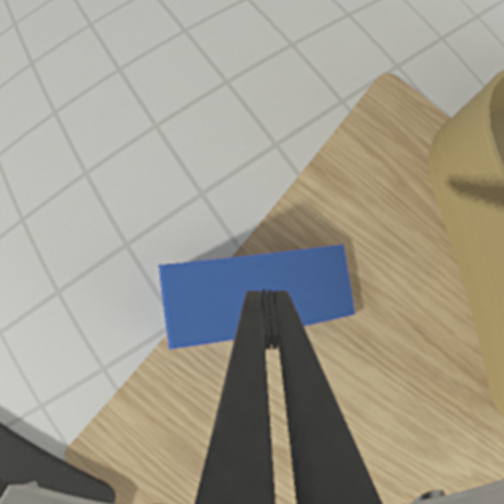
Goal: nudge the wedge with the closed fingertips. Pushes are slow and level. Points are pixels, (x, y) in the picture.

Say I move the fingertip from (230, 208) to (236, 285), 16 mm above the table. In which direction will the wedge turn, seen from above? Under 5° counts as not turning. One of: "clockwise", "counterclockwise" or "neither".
neither
